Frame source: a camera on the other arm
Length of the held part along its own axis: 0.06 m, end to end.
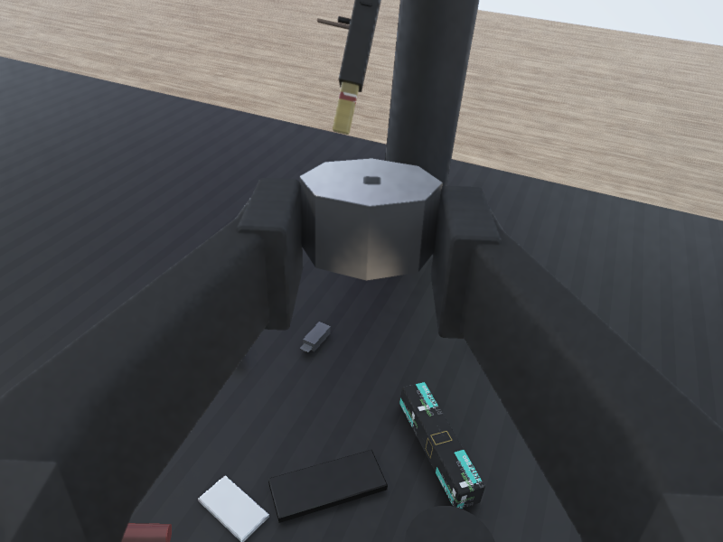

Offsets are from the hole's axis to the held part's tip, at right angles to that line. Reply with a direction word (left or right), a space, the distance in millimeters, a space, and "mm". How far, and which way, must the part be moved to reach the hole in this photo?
right 7 mm

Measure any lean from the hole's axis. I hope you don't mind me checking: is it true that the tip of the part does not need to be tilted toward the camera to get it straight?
Yes

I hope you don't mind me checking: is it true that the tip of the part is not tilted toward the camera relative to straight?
No

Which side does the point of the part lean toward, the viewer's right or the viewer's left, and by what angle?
The viewer's left, 10°

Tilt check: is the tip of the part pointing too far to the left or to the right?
left
